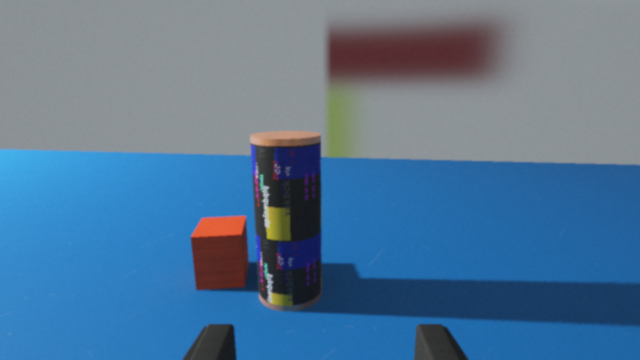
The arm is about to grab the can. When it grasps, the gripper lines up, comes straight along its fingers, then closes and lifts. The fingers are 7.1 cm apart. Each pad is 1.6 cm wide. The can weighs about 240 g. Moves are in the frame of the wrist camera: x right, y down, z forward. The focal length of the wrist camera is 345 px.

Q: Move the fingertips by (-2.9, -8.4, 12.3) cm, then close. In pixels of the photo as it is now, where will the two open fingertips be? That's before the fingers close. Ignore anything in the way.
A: (237, 154) and (331, 154)

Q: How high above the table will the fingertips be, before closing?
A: 12.0 cm

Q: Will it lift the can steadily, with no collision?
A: Yes.
